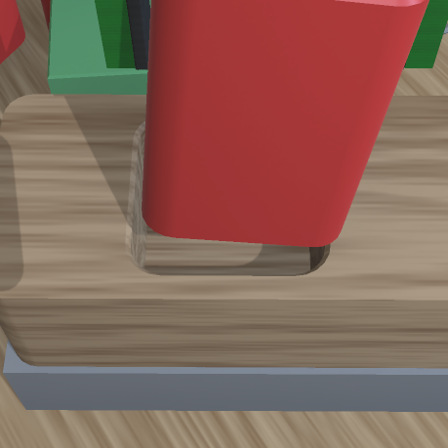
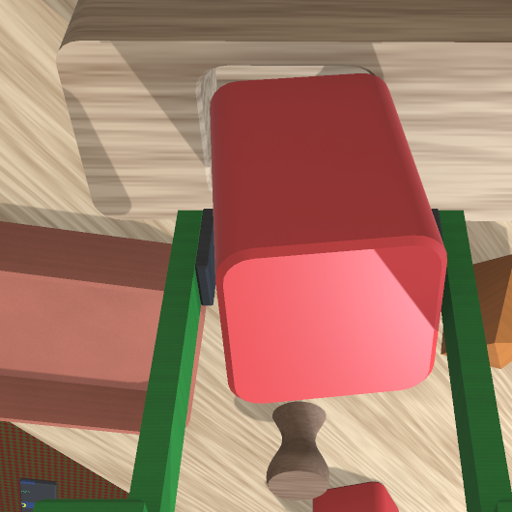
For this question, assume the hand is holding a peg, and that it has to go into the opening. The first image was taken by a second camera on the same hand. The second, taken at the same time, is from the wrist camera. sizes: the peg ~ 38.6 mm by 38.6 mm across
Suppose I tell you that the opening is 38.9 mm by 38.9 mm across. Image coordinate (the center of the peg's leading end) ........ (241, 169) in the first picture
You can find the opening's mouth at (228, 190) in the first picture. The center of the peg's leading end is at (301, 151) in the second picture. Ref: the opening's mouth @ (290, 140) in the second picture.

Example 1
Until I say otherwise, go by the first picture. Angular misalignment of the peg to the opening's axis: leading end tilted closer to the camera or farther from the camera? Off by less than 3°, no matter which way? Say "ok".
Closer
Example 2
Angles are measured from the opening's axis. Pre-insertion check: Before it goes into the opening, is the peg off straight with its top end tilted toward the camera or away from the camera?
Its top end is tilted 5° away from the camera.
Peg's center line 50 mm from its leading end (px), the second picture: (329, 307)
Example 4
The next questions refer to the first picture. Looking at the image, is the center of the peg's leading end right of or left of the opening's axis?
Right
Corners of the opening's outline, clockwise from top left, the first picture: (139, 117), (317, 117), (327, 271), (127, 271)
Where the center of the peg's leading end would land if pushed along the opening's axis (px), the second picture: (301, 136)
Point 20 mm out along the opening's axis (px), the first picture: (228, 125)
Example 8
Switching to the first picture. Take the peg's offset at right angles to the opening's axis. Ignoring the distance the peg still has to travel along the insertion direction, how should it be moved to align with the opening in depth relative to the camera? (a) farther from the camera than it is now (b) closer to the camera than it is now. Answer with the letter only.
b
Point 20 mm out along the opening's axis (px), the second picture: (288, 199)
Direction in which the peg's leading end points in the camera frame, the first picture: [-0.12, 0.55, 0.82]
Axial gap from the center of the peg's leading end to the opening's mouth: 5.4 mm
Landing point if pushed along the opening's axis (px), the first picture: (240, 185)
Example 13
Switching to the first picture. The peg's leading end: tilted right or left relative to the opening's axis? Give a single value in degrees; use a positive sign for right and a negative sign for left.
-7
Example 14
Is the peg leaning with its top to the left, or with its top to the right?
Top to the right
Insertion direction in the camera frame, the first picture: [0.00, 0.48, 0.88]
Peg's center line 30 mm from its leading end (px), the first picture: (264, 49)
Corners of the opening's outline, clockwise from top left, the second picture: (197, 67), (379, 68), (370, 202), (213, 202)
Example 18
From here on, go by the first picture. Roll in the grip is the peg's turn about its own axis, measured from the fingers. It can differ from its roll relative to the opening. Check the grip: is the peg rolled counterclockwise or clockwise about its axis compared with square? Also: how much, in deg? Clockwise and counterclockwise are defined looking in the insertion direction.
0°
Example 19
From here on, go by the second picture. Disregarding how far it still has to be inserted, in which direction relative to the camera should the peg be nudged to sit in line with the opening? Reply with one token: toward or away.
away
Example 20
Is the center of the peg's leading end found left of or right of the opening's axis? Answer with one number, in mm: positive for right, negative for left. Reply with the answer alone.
2.6
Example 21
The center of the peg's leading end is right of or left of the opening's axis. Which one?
Right
